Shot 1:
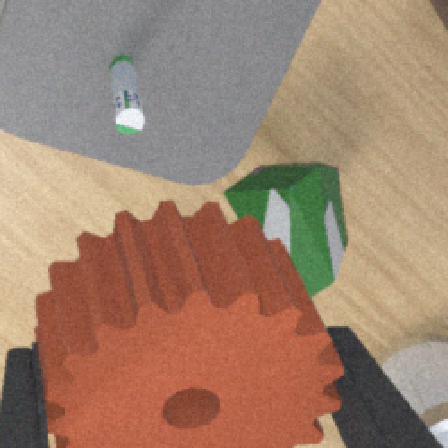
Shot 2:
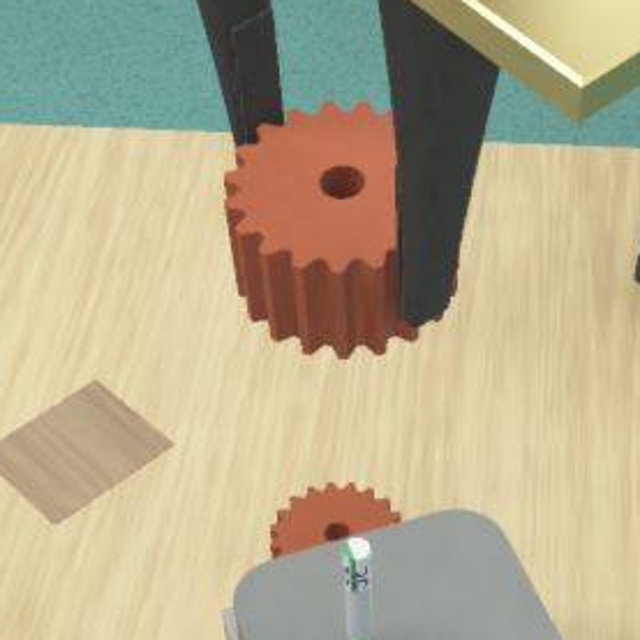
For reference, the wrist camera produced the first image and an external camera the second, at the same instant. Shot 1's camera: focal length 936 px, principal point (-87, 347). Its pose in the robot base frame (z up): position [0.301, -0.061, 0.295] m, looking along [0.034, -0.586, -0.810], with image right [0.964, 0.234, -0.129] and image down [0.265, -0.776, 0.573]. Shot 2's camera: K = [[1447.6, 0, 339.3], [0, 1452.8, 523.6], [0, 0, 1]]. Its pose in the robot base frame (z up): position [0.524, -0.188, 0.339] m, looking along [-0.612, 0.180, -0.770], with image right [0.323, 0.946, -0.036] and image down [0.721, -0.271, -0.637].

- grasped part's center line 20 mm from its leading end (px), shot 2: (342, 187)
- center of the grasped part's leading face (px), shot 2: (347, 272)
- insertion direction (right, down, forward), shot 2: [0.04, 0.64, 0.77]
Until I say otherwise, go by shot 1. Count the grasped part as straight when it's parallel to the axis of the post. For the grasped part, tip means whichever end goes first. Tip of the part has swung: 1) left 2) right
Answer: 1
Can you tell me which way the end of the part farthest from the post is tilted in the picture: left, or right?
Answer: Right
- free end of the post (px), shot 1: (130, 121)
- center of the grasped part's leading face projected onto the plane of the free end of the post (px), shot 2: (359, 549)
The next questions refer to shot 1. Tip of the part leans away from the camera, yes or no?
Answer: No
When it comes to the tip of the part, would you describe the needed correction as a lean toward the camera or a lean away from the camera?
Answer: Away
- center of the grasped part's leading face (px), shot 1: (162, 311)
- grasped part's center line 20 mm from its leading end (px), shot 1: (189, 403)
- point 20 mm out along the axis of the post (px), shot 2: (353, 487)
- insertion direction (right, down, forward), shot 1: [0.13, -0.57, 0.81]
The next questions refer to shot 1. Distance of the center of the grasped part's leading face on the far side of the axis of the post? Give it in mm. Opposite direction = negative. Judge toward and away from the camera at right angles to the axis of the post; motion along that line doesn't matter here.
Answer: -0.3
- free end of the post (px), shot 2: (356, 548)
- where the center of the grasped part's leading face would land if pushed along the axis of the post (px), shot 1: (132, 119)
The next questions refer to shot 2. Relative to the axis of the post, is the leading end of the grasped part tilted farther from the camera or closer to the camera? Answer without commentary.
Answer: farther
